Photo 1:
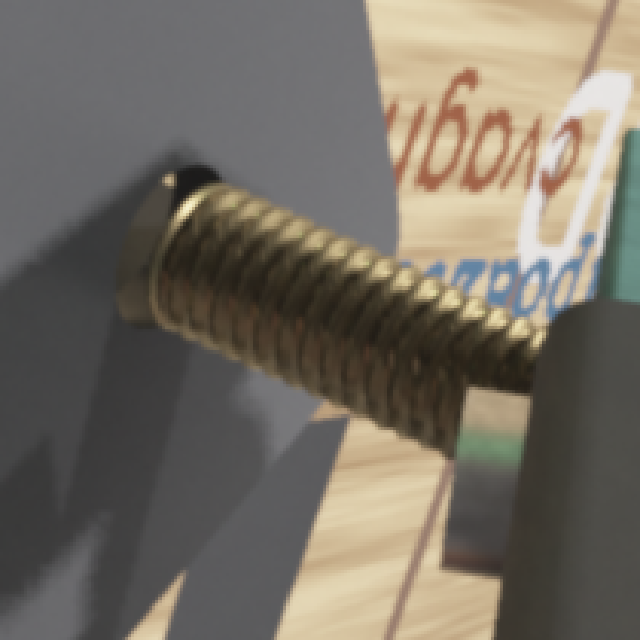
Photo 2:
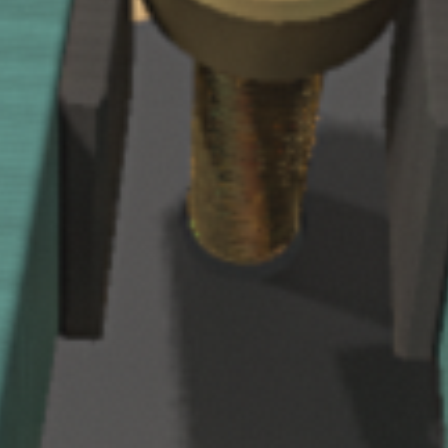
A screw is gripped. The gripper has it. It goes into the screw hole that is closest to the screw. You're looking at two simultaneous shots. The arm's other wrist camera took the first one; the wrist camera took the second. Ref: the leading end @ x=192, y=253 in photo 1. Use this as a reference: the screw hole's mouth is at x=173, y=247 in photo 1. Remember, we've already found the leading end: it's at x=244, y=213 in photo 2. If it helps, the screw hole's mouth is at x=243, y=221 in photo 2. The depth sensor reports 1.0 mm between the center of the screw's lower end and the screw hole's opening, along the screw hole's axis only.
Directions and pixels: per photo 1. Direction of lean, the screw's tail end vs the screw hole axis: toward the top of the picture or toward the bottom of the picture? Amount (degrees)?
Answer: 0.2° up
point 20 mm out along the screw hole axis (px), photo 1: x=513, y=404
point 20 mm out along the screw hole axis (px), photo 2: x=255, y=102
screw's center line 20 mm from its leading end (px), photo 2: x=257, y=90
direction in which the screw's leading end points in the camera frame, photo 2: [-0.06, 0.49, 0.87]
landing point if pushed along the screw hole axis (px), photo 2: x=243, y=219
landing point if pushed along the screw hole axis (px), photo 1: x=175, y=245

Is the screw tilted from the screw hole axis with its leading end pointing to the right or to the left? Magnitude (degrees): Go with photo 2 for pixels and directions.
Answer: 0.1° left
